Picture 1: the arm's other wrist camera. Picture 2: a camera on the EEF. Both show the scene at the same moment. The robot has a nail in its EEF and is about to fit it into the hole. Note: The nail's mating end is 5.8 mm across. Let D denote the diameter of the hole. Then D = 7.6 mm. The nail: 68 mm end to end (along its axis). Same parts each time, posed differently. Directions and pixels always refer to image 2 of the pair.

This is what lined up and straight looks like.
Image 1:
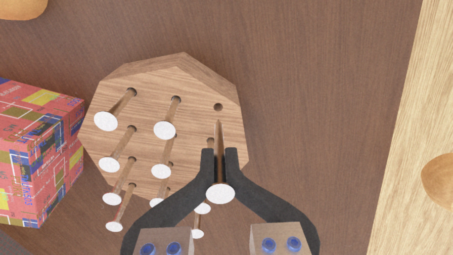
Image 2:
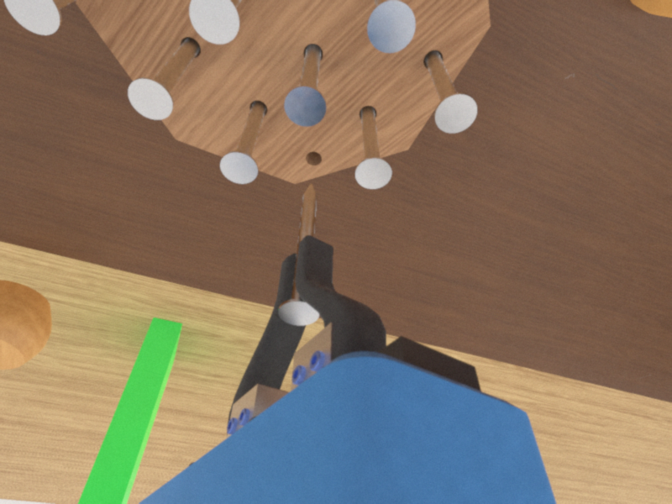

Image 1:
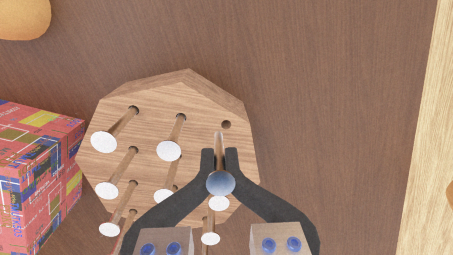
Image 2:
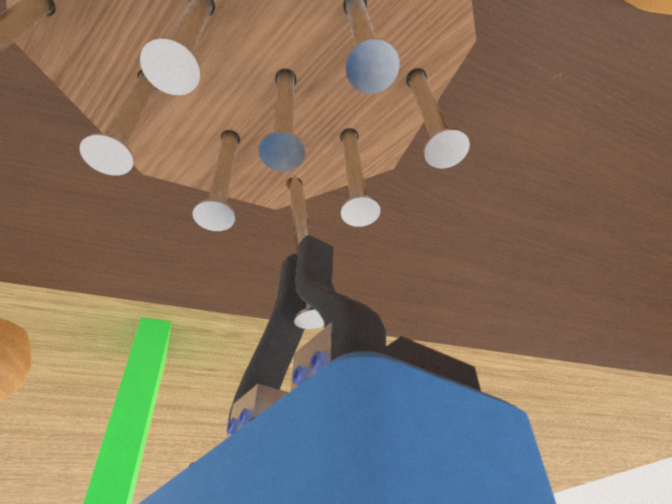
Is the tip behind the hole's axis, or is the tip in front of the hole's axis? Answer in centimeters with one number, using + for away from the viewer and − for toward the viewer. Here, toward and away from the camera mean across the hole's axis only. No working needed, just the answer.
-0.70

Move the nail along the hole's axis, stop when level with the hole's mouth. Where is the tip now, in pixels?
(294, 171)

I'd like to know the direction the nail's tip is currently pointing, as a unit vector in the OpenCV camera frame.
[-0.17, -0.79, 0.59]

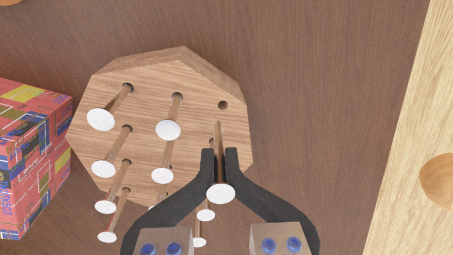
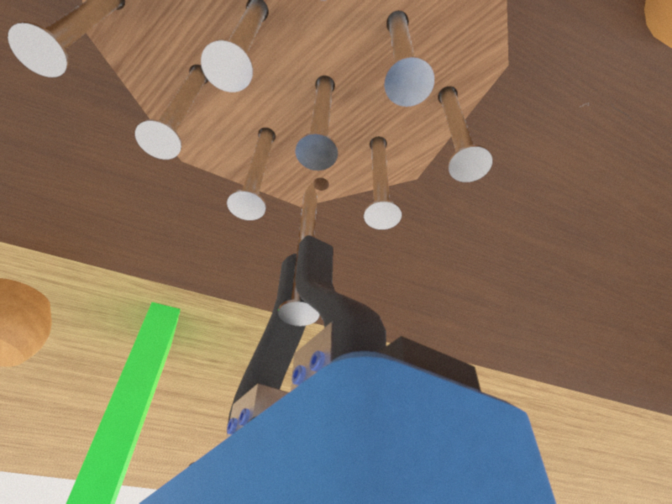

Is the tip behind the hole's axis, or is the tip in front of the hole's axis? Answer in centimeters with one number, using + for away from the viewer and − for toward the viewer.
-0.69

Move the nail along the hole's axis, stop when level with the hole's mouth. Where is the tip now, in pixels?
(313, 170)

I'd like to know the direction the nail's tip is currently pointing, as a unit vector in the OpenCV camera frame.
[0.00, -0.72, 0.70]

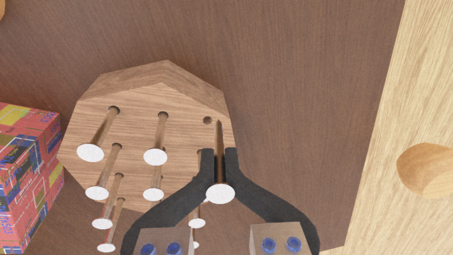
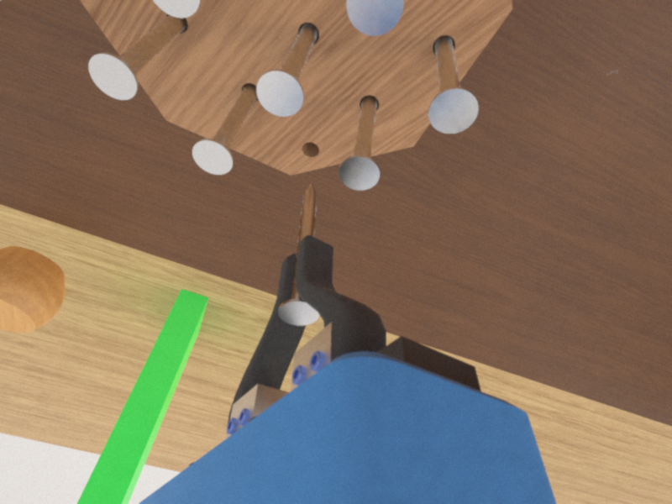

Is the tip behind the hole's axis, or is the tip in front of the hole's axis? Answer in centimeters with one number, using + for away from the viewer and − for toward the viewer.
0.93

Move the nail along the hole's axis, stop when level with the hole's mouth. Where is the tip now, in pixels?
(315, 169)

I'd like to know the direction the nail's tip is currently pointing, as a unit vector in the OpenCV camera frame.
[0.00, -0.71, 0.70]
